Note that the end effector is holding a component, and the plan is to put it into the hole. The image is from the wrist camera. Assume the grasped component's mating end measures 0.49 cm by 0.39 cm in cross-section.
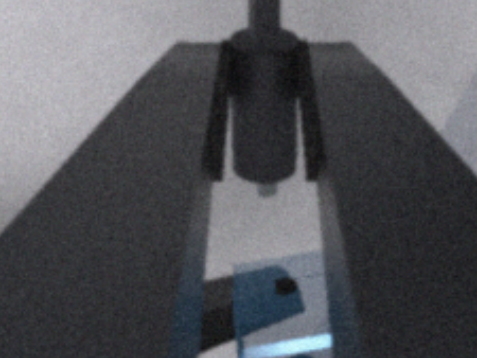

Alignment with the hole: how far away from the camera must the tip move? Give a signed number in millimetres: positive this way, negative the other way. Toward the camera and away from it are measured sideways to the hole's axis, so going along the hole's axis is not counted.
4.1
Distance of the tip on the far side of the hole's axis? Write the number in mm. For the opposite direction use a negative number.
-4.1
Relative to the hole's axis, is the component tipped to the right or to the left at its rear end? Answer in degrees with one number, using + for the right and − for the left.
8
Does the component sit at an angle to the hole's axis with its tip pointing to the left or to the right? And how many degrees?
8° left
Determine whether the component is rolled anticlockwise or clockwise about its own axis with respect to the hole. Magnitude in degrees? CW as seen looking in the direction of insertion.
Unclear from this view: somewhere between 13° clockwise and 19° anticlockwise. A closer look or another angle would help.
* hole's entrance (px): (284, 286)
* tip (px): (264, 190)
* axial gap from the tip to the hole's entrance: 26.8 mm
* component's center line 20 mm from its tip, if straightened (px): (246, 92)
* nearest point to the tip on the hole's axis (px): (263, 178)
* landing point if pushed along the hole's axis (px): (285, 299)
